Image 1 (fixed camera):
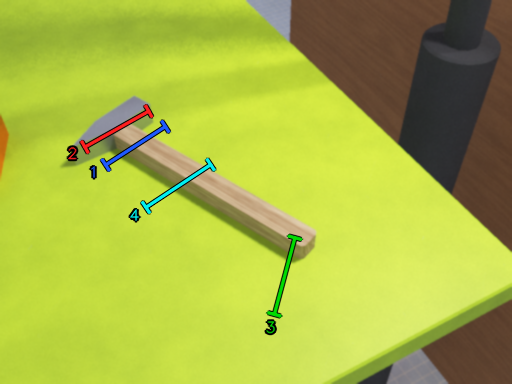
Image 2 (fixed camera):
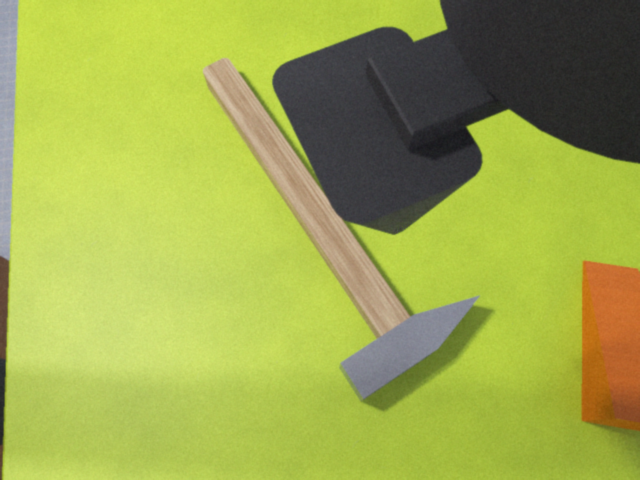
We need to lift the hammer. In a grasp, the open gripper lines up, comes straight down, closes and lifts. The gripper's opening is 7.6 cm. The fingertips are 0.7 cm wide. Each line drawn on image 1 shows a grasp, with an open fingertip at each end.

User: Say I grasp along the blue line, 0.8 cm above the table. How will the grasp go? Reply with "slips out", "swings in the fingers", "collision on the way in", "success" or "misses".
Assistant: success

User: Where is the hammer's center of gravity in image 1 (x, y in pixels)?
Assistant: (128, 134)
